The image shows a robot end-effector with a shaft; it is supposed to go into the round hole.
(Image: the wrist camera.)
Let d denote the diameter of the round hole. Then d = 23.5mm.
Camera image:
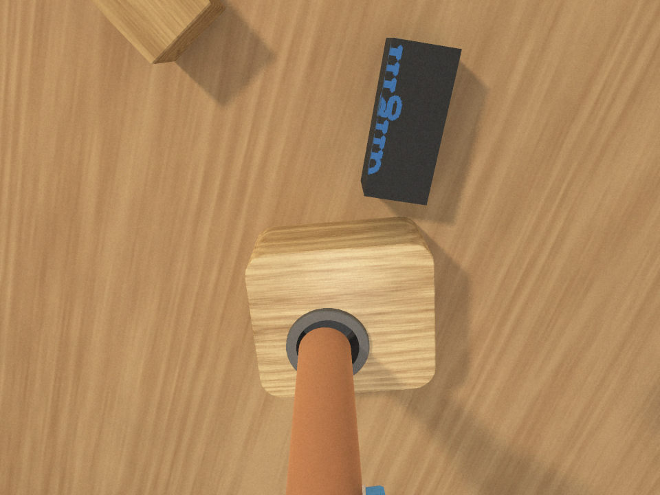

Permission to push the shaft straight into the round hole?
Yes. It's lined up and straight, so slide it straight in.
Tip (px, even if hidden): (324, 347)
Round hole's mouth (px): (327, 348)
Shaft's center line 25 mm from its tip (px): (324, 387)
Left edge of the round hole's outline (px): (296, 348)
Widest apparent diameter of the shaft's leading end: 41 px
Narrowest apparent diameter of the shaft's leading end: 35 px
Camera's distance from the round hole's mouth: 20.5 cm
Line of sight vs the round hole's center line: 31.4 degrees
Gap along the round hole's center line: 0 mm
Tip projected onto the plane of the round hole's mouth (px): (324, 347)
